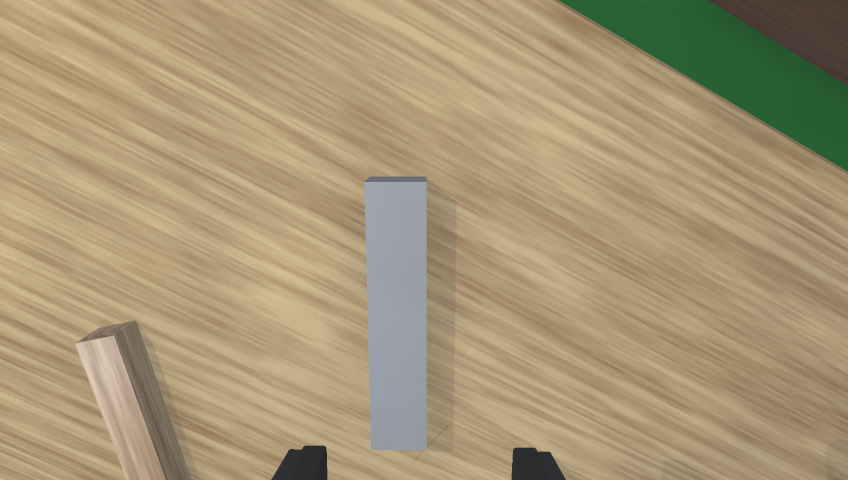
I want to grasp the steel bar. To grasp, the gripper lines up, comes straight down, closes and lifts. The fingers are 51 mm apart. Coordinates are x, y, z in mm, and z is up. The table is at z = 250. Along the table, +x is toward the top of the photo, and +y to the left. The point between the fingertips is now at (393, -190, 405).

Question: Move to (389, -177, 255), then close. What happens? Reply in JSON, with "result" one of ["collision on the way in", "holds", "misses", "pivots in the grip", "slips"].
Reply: {"result": "holds"}

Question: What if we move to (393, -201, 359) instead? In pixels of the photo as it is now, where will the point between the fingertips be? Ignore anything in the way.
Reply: (450, 395)

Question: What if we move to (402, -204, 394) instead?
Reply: (468, 427)

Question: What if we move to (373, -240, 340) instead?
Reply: (542, 416)

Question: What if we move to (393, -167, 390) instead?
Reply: (343, 447)

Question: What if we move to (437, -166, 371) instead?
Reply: (345, 290)

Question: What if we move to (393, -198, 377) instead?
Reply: (443, 422)

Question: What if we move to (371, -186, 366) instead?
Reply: (410, 460)
